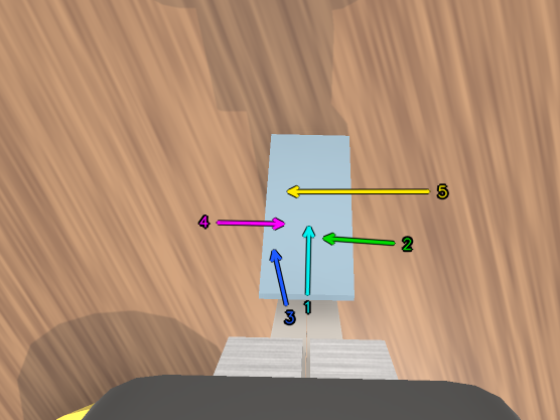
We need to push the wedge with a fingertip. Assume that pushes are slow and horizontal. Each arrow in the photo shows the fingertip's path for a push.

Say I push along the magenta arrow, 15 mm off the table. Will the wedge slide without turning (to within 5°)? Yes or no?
Yes

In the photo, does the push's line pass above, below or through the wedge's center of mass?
Through it

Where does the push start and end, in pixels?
From [218, 222] to [282, 223]
